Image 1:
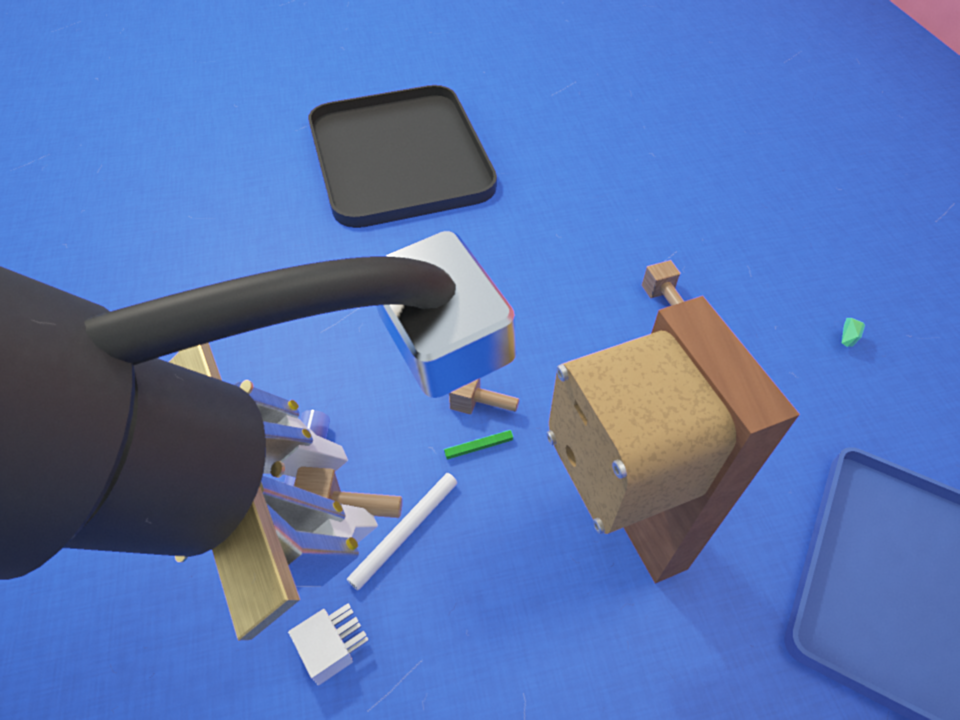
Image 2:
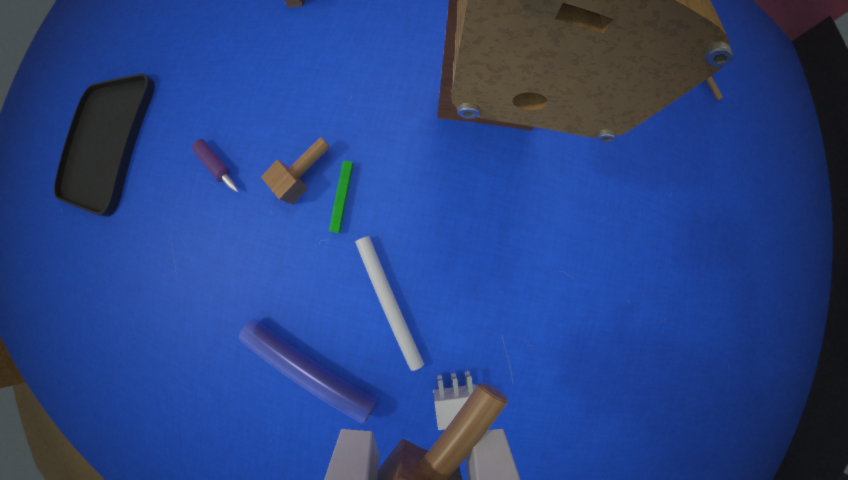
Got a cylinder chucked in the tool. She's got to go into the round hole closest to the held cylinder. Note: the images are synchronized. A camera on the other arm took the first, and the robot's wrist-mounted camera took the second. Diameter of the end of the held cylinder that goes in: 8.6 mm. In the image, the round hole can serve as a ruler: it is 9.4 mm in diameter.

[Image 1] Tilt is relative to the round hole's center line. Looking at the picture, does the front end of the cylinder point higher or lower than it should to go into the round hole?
lower
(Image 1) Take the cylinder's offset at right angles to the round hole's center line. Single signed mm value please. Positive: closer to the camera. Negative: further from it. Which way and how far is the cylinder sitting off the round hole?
-0.7
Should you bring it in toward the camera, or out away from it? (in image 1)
In toward the camera
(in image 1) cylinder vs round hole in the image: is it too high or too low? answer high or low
high
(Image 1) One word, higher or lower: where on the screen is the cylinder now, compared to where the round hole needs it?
higher
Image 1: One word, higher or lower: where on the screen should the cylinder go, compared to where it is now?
lower
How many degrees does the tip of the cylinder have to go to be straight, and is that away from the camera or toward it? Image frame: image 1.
10°, away from the camera
